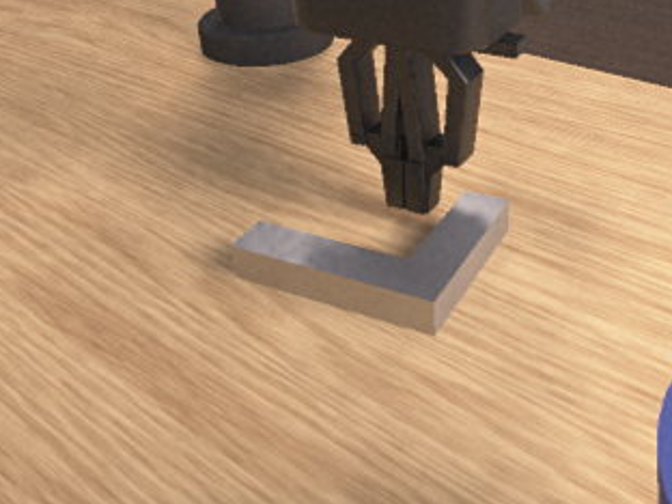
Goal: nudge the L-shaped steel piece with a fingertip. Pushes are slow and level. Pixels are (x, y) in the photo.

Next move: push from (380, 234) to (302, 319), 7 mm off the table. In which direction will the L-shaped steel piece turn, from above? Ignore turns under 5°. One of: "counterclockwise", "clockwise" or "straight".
counterclockwise
